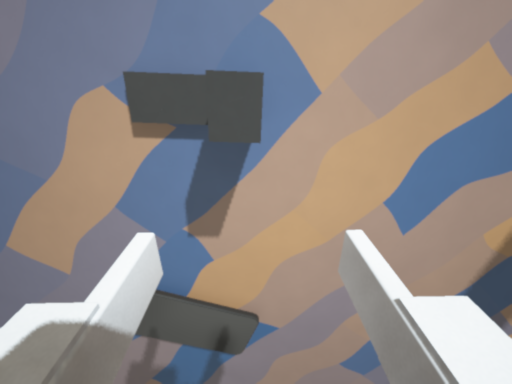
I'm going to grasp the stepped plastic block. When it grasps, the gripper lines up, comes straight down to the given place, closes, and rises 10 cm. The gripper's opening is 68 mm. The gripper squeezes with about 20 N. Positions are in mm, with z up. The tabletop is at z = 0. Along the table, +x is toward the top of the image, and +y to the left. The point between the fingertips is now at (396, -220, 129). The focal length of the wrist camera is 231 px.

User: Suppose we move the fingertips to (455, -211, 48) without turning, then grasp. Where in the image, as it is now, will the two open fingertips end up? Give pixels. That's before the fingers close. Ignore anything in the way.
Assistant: (177, 81) and (292, 81)

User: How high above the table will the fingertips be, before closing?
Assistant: 48 mm

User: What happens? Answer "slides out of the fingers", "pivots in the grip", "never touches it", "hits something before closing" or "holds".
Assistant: holds

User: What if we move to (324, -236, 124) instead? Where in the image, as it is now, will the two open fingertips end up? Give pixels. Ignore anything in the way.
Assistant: (218, 357) and (347, 354)

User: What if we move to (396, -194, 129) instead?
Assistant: (90, 253) and (272, 251)
